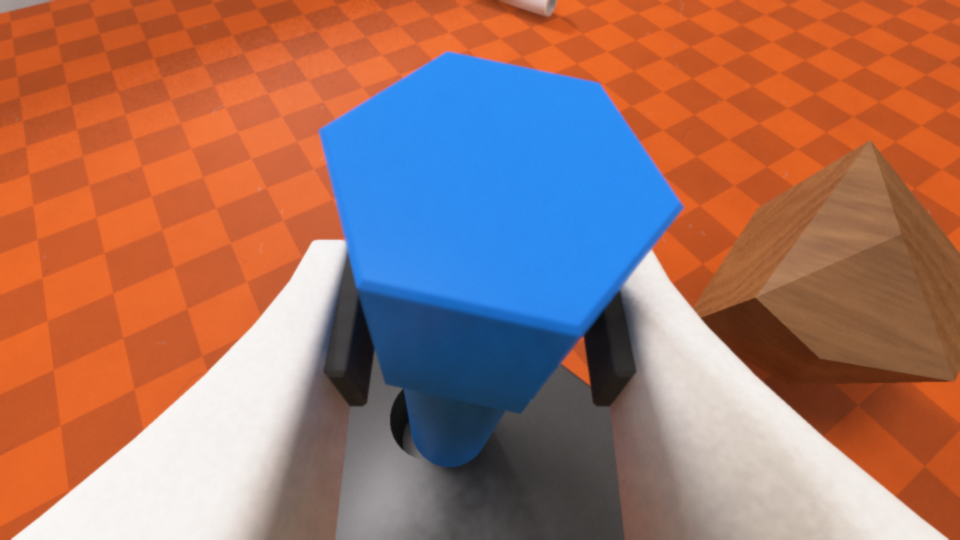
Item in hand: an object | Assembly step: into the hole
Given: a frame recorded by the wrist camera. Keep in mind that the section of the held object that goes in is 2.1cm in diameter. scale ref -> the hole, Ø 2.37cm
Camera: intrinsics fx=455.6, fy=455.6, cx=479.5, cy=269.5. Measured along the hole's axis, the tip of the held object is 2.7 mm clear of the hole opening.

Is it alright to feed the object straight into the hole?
Not yet. Tilt the object's tail end 4° left and 5° farther from the camera, pivoting on its lower end. Move the object 4.1 mm left and 4.9 mm farther from the camera. Then slide it straight in.
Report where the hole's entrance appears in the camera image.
(432, 415)
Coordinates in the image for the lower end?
(450, 425)
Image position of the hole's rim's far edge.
(422, 376)
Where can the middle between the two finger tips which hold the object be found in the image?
(480, 261)
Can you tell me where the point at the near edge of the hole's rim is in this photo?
(442, 458)
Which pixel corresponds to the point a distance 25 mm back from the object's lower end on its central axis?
(454, 402)
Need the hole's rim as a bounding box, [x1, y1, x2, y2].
[390, 375, 474, 460]
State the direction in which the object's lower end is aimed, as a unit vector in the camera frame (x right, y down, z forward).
[-0.10, 0.50, 0.86]
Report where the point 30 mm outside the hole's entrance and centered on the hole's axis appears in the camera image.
(420, 377)
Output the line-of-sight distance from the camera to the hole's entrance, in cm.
13.5 cm
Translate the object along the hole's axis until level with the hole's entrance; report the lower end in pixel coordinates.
(450, 428)
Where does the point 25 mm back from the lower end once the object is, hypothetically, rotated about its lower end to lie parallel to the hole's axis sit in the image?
(444, 396)
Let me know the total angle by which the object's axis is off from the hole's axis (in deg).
7
